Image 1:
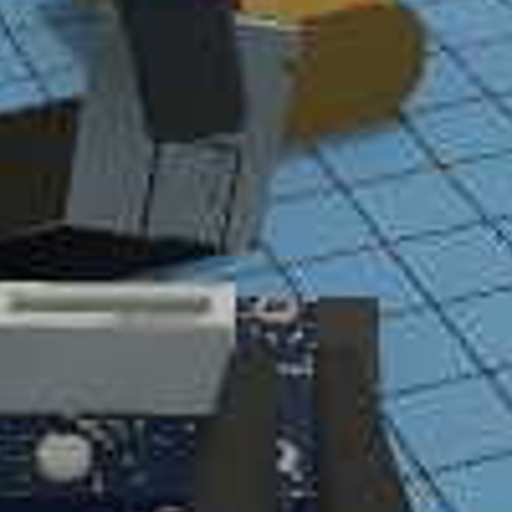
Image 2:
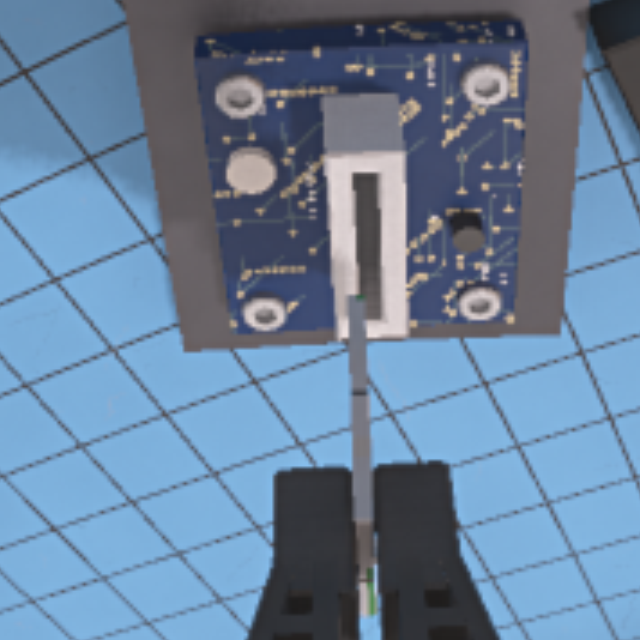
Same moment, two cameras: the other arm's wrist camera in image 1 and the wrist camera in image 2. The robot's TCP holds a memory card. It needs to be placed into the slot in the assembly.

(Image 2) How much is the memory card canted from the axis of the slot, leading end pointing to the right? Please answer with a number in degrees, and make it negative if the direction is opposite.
+1
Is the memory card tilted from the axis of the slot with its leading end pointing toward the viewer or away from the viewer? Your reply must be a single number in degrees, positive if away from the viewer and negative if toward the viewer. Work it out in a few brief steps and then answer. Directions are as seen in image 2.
If it were straight, the memory card would be seen about 43° from end-on
It's seen about 53° from end-on
Its back end leans 53 - 43 = 10° away from the viewer, so its leading end points toward the viewer
So: -10
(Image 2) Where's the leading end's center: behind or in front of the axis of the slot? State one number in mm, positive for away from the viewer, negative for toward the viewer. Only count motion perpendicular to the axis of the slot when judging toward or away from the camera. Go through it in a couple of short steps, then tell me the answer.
Image 2: leading end at x=359, y=352, slot at x=369, y=251
Image 1: leading end at x=161, y=235, slot at x=109, y=303
Let g be the gap along the axis, d the offset away from image 2's camera, and s the offset to the right in image 2
s ≈ -2.2 mm
In image 2 it looks 12.9 mm out along the axis: 0.63 g + 0.77 d + 0.01 s = 12.9
In image 1 it looks 8.1 mm out along the axis: 0.82 g - 0.05 d + 0.57 s = 8.1
Solving: g = 11.8 mm, d = 7.1 mm
So: +7.1
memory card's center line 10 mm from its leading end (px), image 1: x=173, y=168
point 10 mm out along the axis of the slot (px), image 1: x=106, y=238
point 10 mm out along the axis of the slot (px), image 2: x=372, y=301
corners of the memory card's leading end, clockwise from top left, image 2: x=347, y=294, x=364, y=293, x=369, y=404, x=354, y=404
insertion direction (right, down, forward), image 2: [0.01, -0.83, 0.56]
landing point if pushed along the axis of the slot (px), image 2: x=355, y=292
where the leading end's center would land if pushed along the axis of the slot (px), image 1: x=164, y=313
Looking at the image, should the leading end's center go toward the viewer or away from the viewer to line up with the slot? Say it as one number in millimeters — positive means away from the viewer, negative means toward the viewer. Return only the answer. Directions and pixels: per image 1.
+2.7
